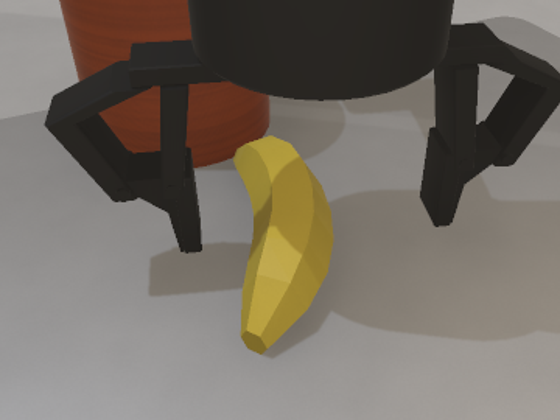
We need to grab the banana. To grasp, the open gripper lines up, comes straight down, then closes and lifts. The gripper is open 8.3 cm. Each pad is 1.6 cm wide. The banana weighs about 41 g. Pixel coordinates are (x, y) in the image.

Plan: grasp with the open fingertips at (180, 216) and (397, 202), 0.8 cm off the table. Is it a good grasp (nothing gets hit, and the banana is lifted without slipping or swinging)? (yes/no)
yes
